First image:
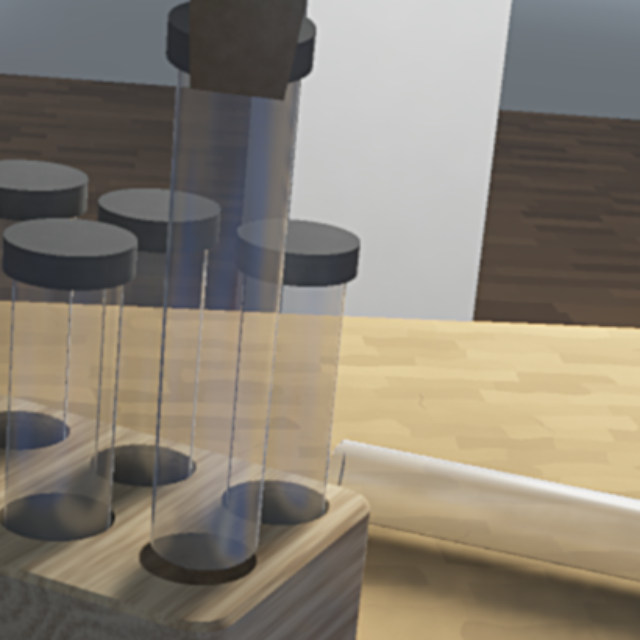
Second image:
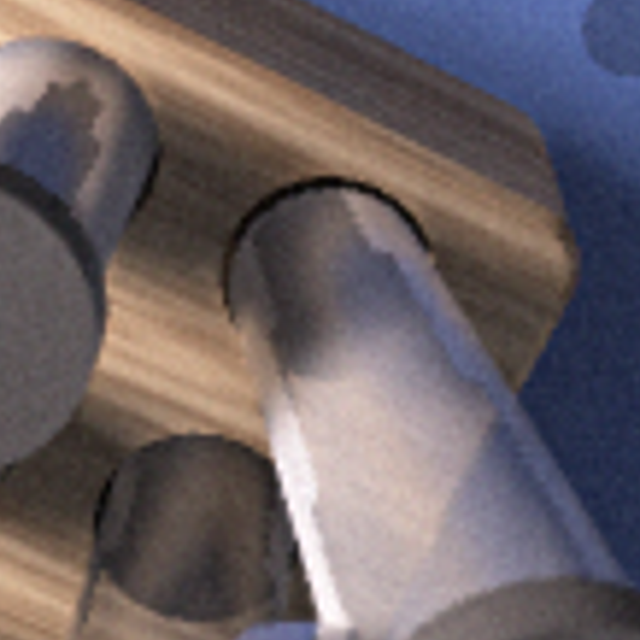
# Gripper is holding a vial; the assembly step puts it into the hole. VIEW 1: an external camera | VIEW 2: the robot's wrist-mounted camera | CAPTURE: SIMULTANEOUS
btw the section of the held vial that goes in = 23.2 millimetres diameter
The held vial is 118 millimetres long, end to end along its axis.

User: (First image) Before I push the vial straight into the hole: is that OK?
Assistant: No. Tilt the vial's back end 9° farther from the camera, pivoting on its tip. Move the vial 1.0 mm left. Then slide it straight in.
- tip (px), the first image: (204, 542)
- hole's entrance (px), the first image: (198, 558)
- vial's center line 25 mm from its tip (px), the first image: (211, 444)
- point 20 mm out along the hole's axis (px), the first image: (204, 474)
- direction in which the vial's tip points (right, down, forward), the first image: [-0.13, 0.89, 0.45]
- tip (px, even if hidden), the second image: (327, 282)
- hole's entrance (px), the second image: (329, 280)
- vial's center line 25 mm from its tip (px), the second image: (358, 351)
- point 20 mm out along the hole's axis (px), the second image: (325, 335)
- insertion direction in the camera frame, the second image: [-0.08, -0.31, 0.95]
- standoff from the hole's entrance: 3.9 mm
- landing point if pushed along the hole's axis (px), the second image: (328, 272)
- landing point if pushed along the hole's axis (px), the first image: (202, 558)
